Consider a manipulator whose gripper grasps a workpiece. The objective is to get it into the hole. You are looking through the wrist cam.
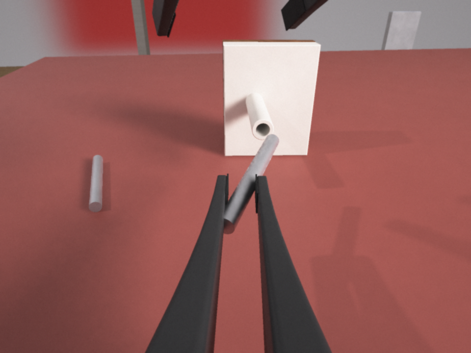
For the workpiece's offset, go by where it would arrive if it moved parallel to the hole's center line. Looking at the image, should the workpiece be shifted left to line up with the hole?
Yes
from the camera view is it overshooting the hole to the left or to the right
to the right
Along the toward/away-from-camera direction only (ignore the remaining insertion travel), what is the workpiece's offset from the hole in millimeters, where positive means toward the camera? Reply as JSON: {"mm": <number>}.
{"mm": 2.2}
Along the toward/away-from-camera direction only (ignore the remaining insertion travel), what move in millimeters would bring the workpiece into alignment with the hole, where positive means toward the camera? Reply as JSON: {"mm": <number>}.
{"mm": -2.2}
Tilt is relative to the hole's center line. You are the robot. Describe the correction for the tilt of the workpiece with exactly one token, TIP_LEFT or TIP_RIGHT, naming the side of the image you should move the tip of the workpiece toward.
TIP_LEFT
